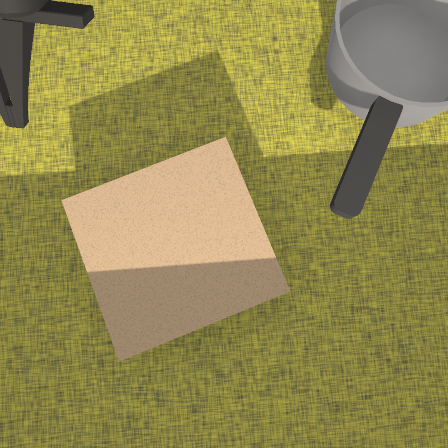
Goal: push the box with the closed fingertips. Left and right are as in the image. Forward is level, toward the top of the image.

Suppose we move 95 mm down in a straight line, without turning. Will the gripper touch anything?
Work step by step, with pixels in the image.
Path of the gripper's tip: [17, 125] to [73, 167]
Height above the table: 149 mm to 55 mm
Nothing is in the way.
Answer: No.
